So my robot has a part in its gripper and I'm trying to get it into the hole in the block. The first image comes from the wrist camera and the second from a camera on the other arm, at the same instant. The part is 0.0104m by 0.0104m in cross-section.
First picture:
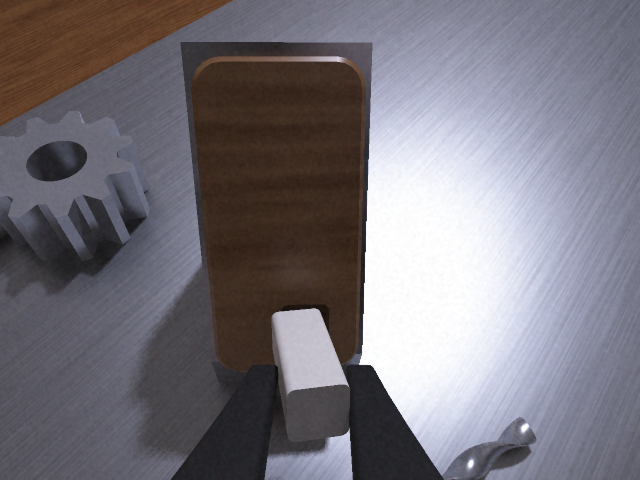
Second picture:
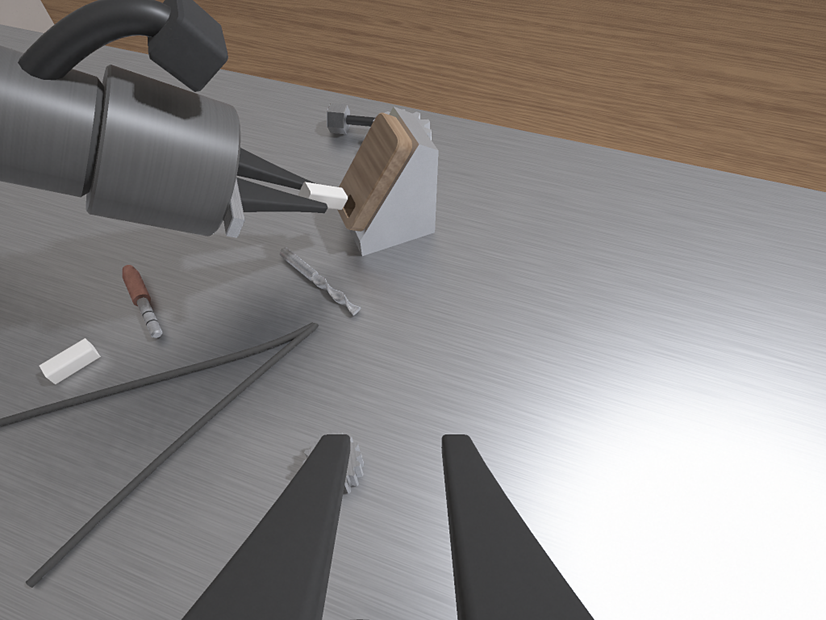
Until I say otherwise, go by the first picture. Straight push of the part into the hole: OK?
No. Swing the part's rear end 5.6° left, pivoting on its tip. Shift the part 2.0 mm right and 2.7 mm away from the camera. Then guide it straight in.
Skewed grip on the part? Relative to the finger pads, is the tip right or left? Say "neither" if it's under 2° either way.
Left
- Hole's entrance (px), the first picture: (305, 327)
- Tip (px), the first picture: (296, 331)
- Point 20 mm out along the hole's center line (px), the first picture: (311, 381)
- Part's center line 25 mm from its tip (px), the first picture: (317, 409)
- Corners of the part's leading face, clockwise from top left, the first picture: (271, 312), (320, 307), (320, 350), (272, 355)
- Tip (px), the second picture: (341, 198)
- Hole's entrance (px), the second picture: (349, 206)
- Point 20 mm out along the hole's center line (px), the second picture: (320, 200)
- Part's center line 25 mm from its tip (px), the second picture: (306, 194)
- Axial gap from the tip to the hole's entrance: 6.1 mm
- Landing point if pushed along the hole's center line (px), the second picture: (349, 200)
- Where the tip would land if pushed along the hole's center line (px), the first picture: (295, 317)
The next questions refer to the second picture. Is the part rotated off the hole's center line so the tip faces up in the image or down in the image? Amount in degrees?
Up, 3.1°
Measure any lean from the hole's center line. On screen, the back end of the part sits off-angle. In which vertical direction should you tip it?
Up
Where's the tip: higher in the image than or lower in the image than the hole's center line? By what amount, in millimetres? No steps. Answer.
Higher, 3.4 mm
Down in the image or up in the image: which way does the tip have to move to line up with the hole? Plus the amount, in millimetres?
Down, 3.4 mm
